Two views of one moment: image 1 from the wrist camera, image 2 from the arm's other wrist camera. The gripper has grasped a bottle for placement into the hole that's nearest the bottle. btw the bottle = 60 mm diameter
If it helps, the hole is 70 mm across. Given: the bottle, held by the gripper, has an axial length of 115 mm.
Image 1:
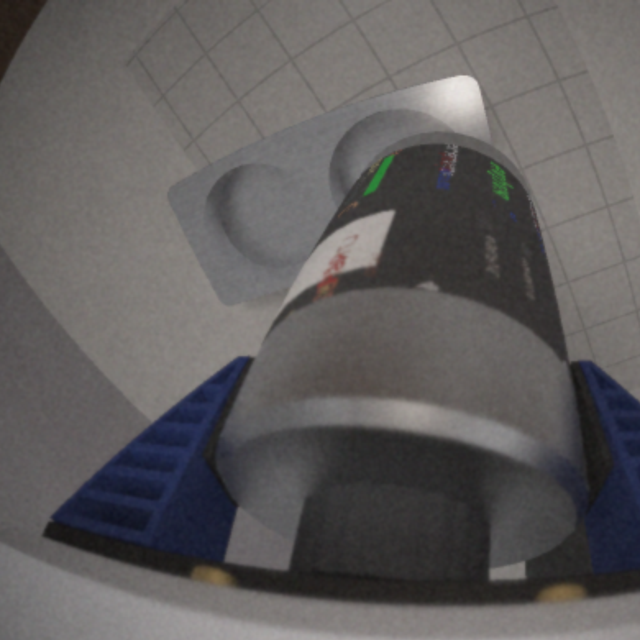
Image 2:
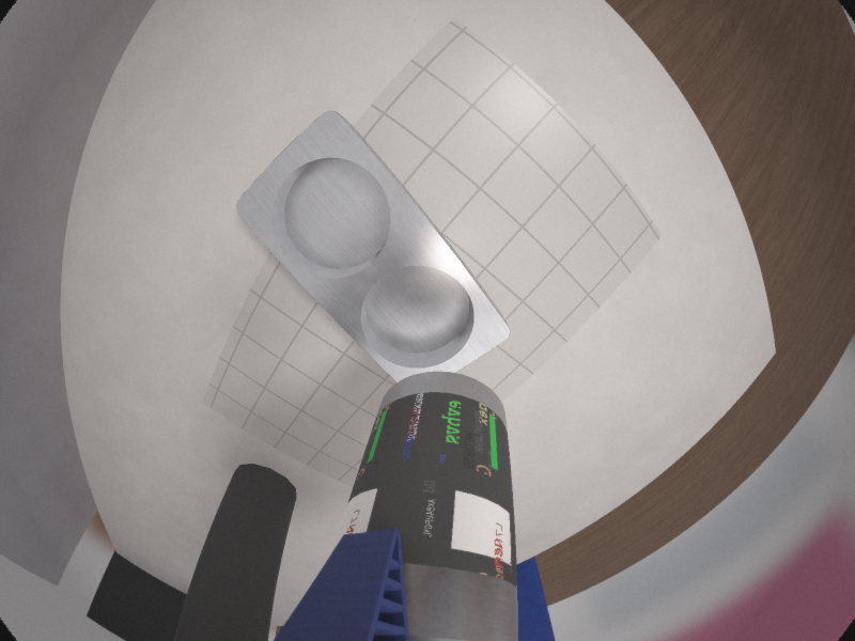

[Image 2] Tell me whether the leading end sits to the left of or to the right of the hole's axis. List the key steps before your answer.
Leading end at (442, 418), hole at (417, 320)
Gap along the axis ≈ 64.9 mm
Pushed straight in, it lands at (434, 349)
Its miss has a component of 15.1 px to the right
Scale that way ≈ 1.6 px/mm
Offset = 15.1 / 1.6 = 9.4 mm
So: Right

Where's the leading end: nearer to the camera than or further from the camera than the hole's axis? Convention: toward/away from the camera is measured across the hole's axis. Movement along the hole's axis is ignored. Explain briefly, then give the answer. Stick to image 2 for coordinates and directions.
Image 2: leading end at (442, 418), hole at (417, 320)
Image 1: leading end at (442, 215), hole at (399, 179)
Let g be the gap along the axis, d the offset away from image 2's camera, and s the offset to the right in image 2
s ≈ 9.4 mm
In image 2 it looks 46.8 mm out along the axis: 0.44 g + 0.9 d - 0.05 s = 46.8
In image 1 it looks 18.3 mm across the axis (right is positive): 0.98 d - 0.22 s = 18.3
Solving: g = 64.9 mm, d = 20.8 mm
So: Further
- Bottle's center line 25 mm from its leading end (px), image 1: (435, 254)
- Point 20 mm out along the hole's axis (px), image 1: (393, 189)
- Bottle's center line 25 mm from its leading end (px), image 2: (437, 459)
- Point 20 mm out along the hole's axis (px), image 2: (418, 336)
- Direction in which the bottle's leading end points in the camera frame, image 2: [0.11, -0.46, 0.88]
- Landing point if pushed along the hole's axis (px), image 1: (447, 176)
